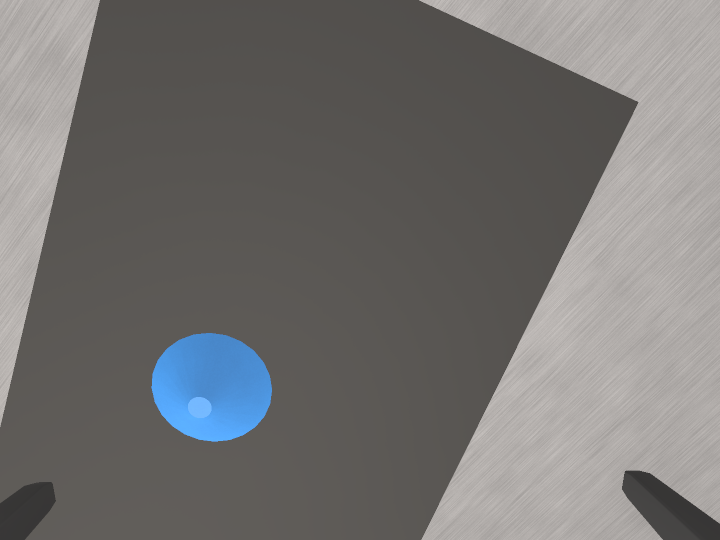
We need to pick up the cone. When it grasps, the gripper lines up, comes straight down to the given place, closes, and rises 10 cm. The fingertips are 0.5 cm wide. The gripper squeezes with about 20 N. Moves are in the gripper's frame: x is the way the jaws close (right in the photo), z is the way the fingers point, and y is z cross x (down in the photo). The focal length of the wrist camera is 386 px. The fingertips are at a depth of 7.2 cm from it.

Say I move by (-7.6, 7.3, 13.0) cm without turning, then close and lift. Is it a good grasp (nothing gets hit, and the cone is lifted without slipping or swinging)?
No

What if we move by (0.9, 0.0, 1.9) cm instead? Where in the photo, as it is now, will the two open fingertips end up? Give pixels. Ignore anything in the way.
(156, 428) and (606, 422)
